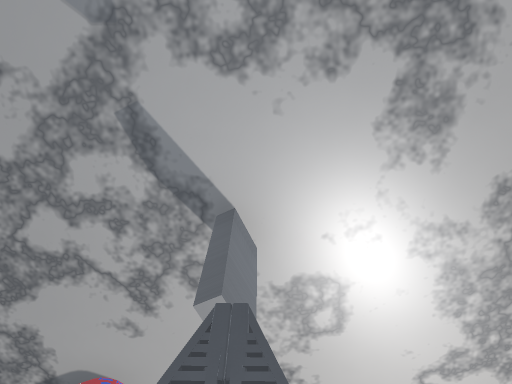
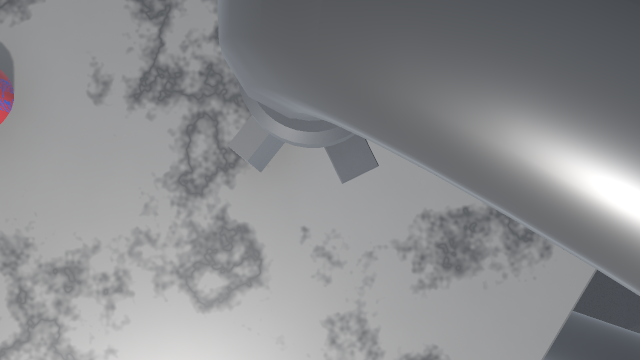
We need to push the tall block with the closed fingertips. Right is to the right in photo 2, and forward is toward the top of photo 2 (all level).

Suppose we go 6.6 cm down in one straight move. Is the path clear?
Yes
